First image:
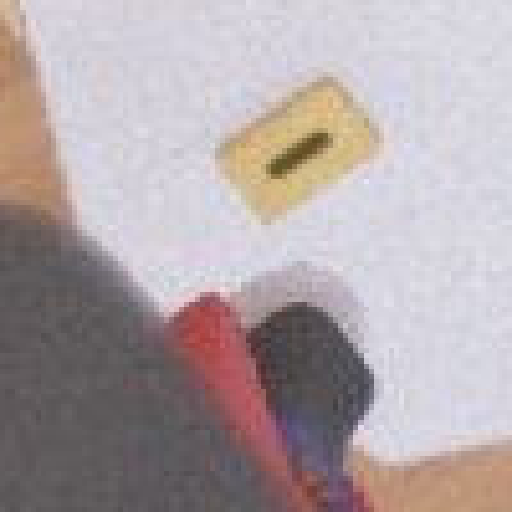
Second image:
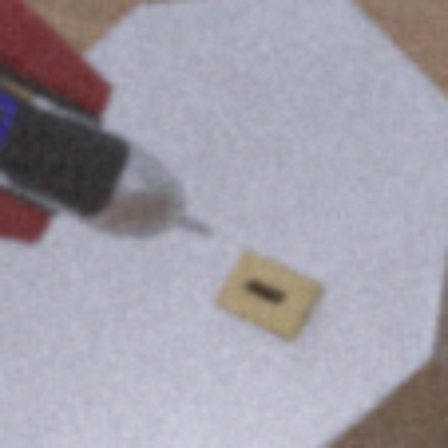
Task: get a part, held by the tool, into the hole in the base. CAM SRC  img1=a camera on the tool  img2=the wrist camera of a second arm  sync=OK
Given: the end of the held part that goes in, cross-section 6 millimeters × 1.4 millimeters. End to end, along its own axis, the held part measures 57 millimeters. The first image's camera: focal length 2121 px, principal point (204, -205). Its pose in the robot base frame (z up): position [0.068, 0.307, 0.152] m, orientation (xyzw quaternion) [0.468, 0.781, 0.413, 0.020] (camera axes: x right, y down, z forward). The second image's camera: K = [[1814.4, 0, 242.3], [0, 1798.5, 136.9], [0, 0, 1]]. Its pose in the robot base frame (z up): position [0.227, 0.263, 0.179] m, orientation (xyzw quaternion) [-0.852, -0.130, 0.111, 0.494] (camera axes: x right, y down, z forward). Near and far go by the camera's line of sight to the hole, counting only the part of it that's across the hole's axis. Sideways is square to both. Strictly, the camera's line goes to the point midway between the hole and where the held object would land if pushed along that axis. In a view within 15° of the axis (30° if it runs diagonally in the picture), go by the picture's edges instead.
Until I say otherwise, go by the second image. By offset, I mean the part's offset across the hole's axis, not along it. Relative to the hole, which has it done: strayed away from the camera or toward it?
toward
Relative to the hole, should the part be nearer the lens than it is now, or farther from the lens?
Farther
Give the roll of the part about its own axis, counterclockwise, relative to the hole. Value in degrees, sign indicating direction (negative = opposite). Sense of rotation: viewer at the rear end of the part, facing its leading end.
2
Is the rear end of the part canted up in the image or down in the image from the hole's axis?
down
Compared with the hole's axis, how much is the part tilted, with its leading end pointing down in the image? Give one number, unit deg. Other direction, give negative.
-8
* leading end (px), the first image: (280, 279)
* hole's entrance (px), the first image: (298, 154)
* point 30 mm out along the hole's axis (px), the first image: (316, 318)
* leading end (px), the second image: (199, 229)
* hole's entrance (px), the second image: (264, 291)
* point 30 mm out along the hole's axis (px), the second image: (139, 185)
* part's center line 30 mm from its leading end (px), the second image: (32, 144)
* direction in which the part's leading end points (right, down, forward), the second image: [0.53, 0.32, 0.78]
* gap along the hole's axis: 20.7 mm
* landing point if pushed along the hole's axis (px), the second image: (281, 300)
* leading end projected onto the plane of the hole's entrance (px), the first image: (271, 171)
